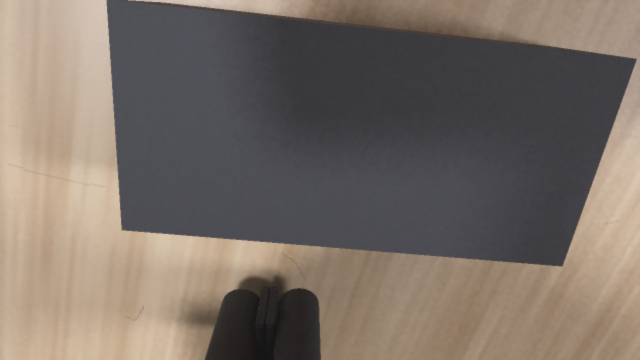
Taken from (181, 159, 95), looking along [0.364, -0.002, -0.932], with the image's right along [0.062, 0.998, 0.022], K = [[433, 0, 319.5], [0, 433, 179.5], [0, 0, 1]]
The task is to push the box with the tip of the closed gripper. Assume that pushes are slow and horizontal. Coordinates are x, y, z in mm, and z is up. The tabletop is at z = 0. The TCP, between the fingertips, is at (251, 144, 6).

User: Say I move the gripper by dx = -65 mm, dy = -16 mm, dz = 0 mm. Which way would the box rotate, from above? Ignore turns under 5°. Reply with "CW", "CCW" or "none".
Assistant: CW

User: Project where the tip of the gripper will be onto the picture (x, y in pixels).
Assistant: (154, 48)

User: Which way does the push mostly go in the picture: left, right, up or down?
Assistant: up
